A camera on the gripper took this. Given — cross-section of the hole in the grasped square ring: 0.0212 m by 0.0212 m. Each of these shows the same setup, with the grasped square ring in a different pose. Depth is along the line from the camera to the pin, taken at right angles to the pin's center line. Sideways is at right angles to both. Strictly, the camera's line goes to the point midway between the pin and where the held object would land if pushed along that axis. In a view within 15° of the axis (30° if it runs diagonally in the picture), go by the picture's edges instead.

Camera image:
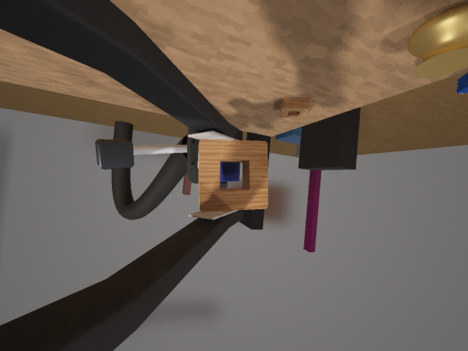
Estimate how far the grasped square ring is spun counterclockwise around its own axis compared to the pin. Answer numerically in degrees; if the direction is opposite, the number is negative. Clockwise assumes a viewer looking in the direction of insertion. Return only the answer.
1
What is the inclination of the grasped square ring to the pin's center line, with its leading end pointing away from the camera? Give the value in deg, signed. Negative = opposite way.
11
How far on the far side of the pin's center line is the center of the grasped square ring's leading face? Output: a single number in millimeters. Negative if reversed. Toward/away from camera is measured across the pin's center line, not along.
-5.9
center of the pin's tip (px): [231, 171]

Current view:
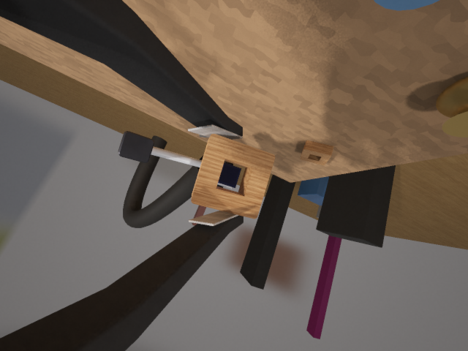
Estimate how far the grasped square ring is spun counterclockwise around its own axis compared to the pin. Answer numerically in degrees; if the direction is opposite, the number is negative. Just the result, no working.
2
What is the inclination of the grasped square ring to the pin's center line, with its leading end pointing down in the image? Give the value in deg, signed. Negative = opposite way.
-3
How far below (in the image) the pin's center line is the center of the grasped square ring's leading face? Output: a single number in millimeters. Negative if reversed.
0.9
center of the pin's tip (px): [229, 175]

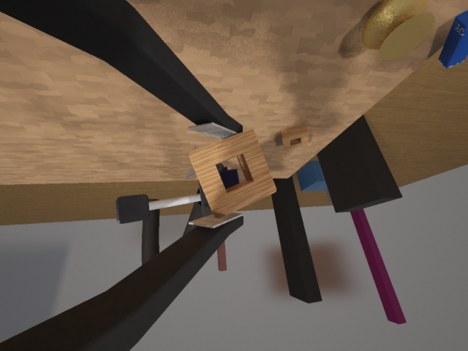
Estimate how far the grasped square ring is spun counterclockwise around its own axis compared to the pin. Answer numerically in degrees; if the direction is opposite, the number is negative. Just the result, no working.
16
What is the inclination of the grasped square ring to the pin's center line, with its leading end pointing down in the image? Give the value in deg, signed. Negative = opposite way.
-15
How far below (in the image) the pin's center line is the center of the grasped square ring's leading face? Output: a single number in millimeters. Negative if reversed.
-2.0
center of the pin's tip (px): [229, 179]

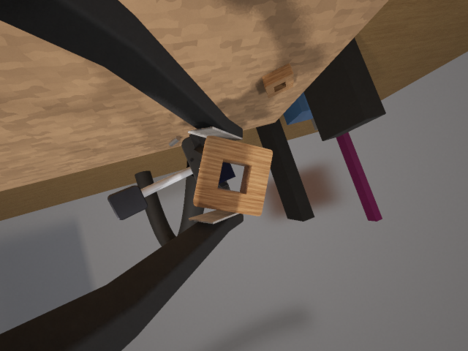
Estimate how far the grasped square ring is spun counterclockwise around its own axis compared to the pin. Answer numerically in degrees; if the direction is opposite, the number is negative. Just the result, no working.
-34
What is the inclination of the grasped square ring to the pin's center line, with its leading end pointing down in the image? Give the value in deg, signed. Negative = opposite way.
0
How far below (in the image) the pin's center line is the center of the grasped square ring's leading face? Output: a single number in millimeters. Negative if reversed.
5.0
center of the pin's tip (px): [221, 170]

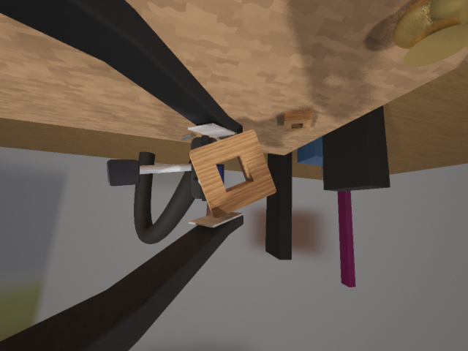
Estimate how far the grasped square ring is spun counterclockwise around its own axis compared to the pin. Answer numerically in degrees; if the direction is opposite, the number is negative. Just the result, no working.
20
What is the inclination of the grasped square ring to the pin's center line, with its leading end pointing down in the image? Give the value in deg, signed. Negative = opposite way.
1
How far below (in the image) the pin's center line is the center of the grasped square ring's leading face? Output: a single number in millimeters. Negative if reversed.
-0.6
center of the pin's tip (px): [214, 174]

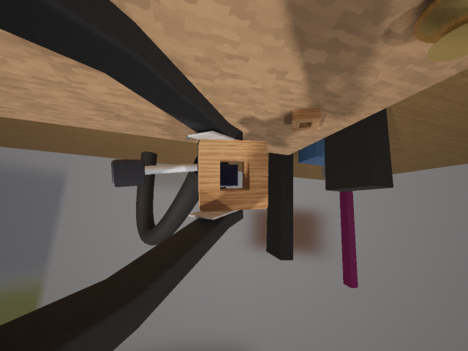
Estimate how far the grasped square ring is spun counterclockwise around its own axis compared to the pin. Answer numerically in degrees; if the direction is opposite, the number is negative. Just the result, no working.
0
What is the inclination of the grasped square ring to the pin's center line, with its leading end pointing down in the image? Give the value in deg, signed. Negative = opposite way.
0
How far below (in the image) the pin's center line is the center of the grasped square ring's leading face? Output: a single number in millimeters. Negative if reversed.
0.0
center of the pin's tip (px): [227, 175]

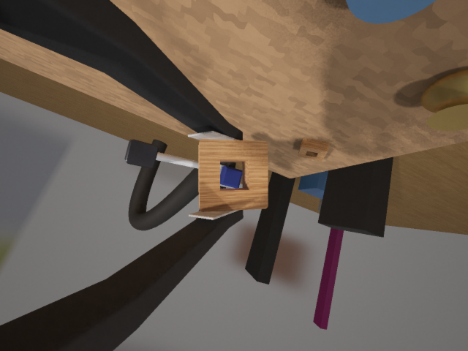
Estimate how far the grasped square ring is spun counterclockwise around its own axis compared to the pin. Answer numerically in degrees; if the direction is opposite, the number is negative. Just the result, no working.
15
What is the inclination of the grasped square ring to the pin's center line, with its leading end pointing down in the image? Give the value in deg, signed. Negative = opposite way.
0
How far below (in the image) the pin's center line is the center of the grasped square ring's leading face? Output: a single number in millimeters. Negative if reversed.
-2.0
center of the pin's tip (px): [232, 177]

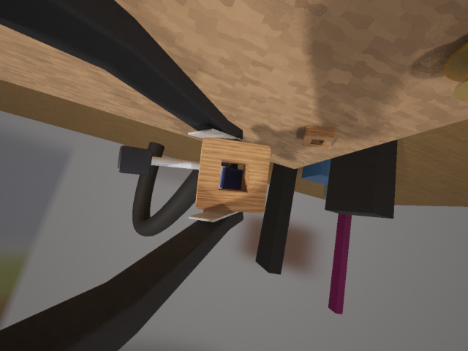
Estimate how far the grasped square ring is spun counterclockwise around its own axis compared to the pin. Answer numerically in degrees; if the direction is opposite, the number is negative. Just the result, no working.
3
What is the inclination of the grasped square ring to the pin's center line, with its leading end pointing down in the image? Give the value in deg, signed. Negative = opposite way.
1
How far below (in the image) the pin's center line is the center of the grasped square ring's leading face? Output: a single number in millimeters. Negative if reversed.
-3.1
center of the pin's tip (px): [235, 179]
